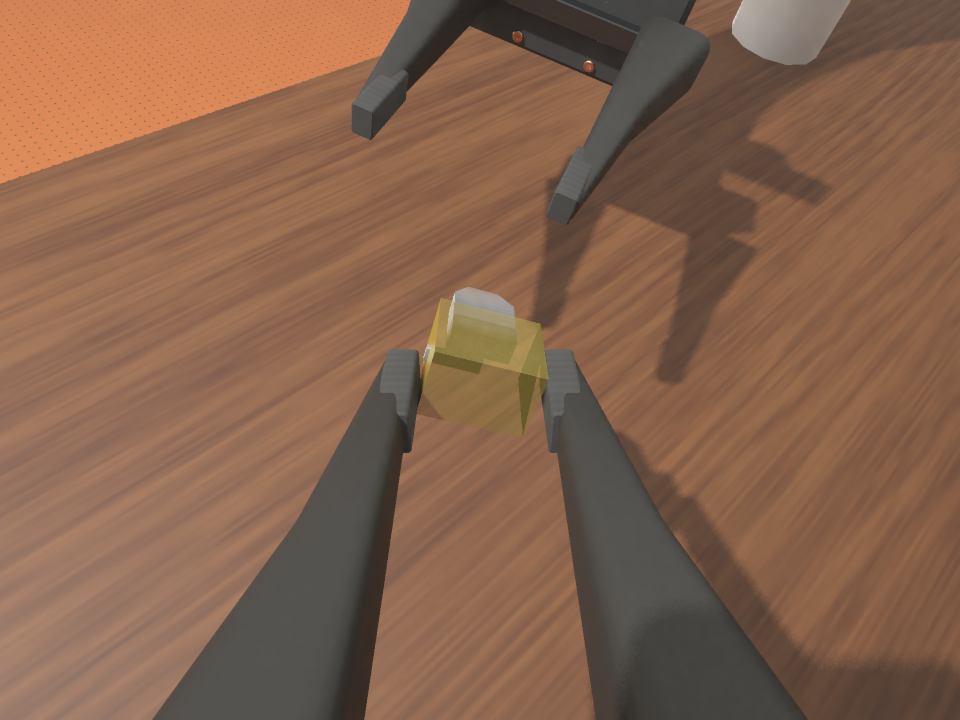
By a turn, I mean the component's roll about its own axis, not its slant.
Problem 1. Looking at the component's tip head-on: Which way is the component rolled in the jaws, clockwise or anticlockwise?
anticlockwise
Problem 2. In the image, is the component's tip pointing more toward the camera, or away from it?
away
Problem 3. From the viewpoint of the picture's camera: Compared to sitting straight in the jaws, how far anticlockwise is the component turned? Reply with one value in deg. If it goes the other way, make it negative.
-16.5
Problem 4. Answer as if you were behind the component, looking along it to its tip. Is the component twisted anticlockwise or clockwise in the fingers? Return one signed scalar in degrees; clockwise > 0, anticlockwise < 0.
+16.5
